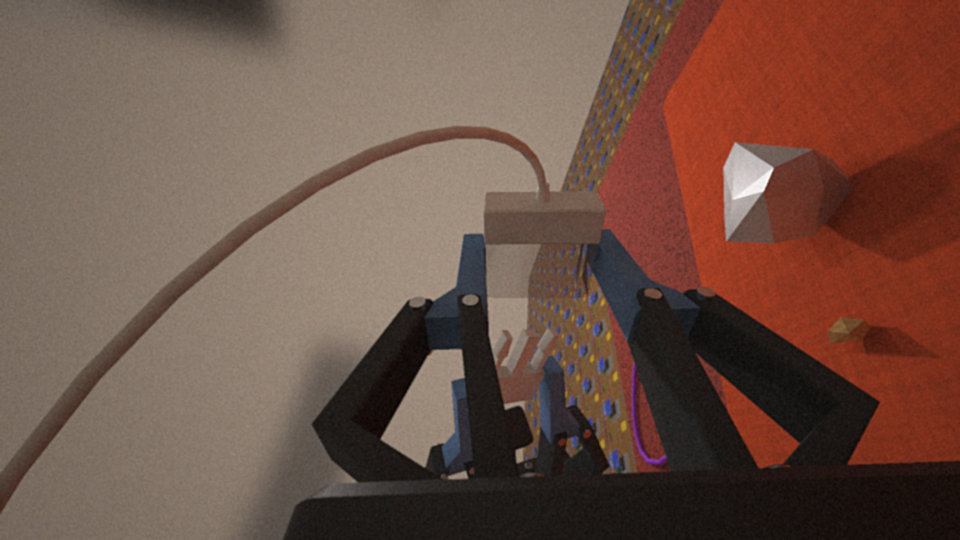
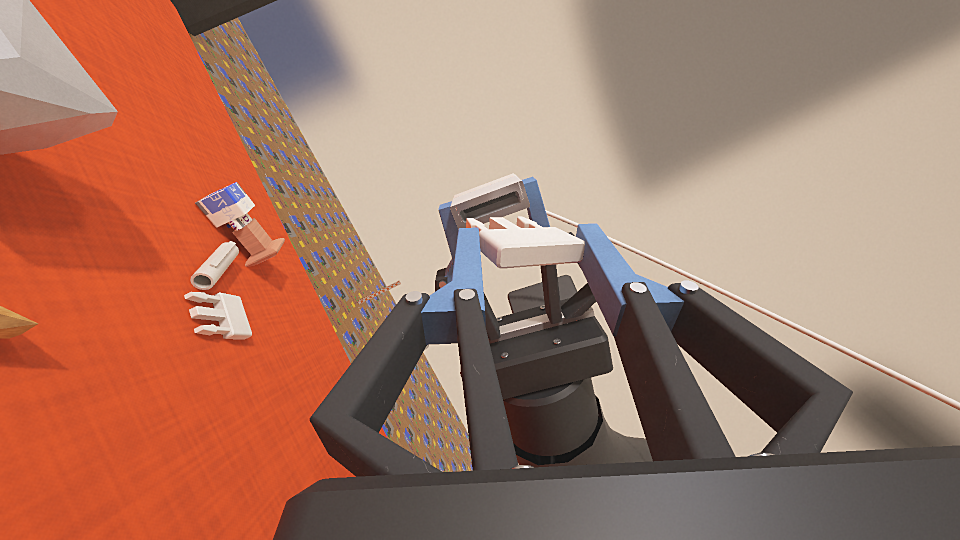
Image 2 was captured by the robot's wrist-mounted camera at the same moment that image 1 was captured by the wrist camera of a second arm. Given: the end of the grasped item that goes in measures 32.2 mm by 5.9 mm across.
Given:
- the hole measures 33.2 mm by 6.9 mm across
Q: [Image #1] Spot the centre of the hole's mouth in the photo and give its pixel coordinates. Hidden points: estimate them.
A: (534, 285)

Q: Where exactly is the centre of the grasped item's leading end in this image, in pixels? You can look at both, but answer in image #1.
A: (531, 333)

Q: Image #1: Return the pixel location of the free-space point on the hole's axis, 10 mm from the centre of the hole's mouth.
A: (533, 303)

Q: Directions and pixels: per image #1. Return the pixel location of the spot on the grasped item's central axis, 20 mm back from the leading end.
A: (517, 363)

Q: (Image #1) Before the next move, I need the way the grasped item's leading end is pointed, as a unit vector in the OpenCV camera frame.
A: [0.28, -0.83, -0.48]

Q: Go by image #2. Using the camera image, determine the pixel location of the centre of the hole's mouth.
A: (490, 207)

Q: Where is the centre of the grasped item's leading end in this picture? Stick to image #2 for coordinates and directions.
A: (495, 223)

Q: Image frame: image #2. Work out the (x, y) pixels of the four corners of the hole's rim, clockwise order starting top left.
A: (459, 211), (517, 190), (521, 202), (463, 223)

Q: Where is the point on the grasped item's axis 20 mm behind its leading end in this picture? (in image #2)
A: (513, 235)

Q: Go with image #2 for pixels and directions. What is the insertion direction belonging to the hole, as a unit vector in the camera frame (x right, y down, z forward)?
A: [-0.02, -0.36, 0.93]

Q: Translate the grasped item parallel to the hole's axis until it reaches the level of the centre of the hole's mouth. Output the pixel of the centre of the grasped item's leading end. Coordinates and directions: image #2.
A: (492, 212)

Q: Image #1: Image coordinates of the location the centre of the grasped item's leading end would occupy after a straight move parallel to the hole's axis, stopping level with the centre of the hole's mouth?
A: (535, 290)

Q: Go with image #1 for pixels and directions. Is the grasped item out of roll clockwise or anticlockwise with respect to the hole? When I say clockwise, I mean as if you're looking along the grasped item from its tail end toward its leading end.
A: Clockwise

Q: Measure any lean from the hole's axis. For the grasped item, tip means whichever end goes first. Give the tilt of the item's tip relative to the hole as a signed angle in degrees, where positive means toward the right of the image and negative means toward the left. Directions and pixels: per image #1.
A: +16.0°

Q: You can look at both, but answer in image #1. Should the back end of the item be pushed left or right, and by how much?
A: Right, 16.0°

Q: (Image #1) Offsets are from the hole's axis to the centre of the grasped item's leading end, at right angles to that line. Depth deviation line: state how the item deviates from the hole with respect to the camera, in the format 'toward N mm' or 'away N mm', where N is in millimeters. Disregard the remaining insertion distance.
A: toward 3.1 mm

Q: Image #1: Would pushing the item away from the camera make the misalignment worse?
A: No

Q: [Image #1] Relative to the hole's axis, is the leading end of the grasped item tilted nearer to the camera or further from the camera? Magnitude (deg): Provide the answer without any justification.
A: 10.8 degrees further

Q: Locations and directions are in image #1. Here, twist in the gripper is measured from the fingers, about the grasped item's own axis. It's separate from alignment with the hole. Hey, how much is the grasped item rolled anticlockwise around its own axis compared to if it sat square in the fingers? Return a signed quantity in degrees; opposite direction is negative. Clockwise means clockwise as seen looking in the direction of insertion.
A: -5.2

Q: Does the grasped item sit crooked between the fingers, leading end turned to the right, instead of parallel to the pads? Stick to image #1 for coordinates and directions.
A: Yes

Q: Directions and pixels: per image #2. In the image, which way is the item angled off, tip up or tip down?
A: Tip up

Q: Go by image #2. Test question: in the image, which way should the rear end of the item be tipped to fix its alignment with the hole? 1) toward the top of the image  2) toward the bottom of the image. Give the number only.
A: 1

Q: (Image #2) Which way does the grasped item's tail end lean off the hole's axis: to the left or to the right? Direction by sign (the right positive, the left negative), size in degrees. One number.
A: +19.2
